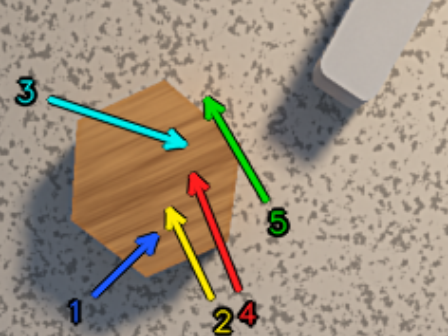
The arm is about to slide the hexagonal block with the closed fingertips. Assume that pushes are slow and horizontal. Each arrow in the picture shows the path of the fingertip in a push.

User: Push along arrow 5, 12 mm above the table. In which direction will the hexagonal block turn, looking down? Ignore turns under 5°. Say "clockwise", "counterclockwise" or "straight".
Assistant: counterclockwise
